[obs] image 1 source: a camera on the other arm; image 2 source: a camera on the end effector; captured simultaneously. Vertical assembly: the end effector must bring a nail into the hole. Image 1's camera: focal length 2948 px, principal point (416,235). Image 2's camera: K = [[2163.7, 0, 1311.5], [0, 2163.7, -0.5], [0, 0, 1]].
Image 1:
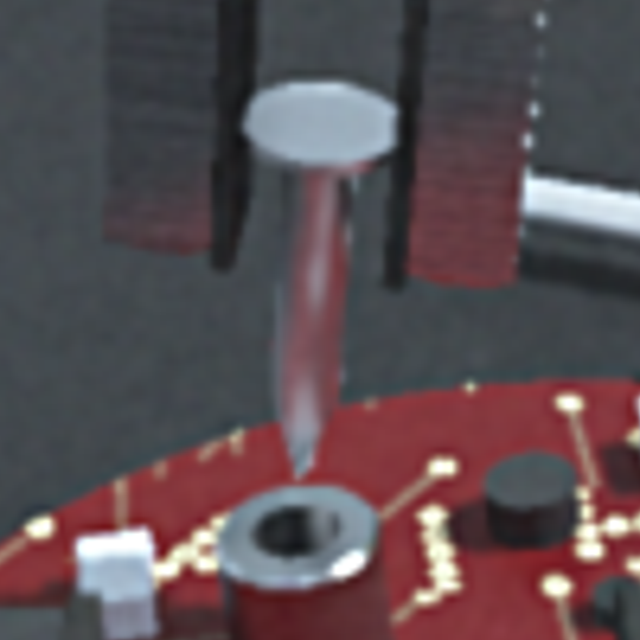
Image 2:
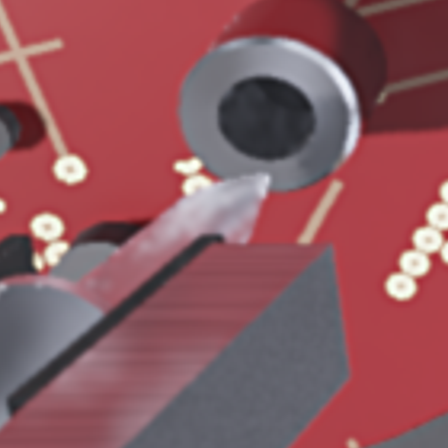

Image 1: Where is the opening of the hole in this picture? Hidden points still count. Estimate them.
(296,530)

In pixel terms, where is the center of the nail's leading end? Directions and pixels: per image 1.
(300,474)

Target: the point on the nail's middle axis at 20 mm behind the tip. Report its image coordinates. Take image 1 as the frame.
(314,245)

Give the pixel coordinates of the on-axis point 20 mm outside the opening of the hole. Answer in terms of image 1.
(261,297)

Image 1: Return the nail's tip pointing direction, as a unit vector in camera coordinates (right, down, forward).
[-0.07, 0.84, 0.54]

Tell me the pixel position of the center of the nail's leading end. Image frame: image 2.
(264,178)

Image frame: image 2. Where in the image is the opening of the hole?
(266,118)

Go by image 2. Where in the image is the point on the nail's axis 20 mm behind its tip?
(125,295)

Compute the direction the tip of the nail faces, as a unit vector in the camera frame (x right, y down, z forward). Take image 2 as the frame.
[-0.02, -0.29, 0.96]

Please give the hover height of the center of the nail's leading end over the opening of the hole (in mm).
2.4

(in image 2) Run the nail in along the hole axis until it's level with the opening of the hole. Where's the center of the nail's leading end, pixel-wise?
(272,165)

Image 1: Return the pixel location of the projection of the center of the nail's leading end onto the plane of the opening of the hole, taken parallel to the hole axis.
(304,500)

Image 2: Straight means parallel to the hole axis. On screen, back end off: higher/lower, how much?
Higher, 2°

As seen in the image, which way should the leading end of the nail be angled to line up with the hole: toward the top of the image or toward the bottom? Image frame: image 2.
top

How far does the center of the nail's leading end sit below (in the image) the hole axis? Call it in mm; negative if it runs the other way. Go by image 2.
3.7

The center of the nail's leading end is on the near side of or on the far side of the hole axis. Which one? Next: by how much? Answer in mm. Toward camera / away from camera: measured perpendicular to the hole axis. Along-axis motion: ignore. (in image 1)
3.6 mm to the far side
